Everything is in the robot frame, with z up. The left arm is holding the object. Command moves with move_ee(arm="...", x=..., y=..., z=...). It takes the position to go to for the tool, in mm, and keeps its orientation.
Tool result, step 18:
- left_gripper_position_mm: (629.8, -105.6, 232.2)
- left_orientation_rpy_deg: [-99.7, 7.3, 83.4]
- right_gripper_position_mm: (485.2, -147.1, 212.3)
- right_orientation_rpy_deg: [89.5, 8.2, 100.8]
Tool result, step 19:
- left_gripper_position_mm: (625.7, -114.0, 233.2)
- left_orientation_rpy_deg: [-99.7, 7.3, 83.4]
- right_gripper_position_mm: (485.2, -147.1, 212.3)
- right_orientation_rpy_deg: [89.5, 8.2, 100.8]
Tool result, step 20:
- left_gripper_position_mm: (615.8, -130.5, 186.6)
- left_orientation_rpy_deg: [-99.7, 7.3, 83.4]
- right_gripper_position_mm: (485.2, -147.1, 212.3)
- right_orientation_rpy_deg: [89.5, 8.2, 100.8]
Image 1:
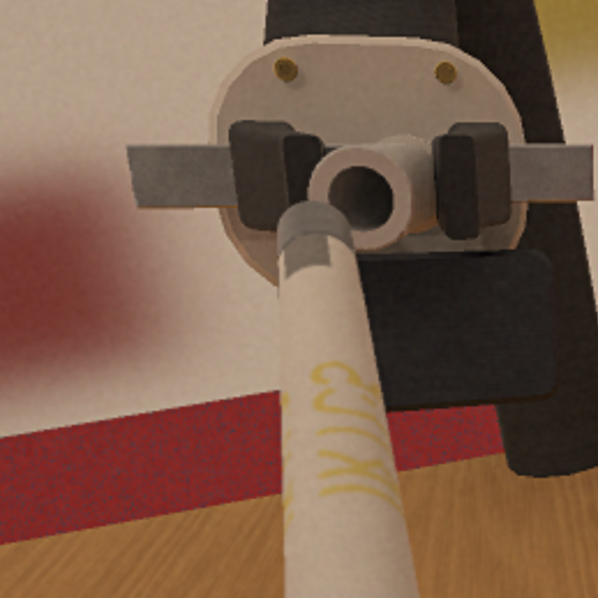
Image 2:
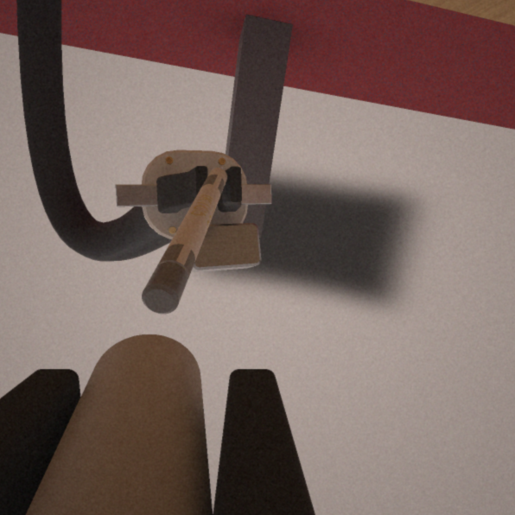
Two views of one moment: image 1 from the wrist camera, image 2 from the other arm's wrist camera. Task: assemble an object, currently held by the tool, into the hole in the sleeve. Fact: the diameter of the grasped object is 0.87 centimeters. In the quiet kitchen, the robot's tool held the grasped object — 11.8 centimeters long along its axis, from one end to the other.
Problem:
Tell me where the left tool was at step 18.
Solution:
(629.8, -105.6, 232.2)
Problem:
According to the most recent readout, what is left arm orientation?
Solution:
[-99.7, 7.3, 83.4]
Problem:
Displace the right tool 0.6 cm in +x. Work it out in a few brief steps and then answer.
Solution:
Now at (485.2, -147.1, 212.3)
Move by (6.0, 0.0, 0.0)
x: 485.2 + 6.0 = 491.2
y: -147.1 + 0.0 = -147.1
z: 212.3 + 0.0 = 212.3
So: move_ee(arm="right", x=491.2, y=-147.1, z=212.3)
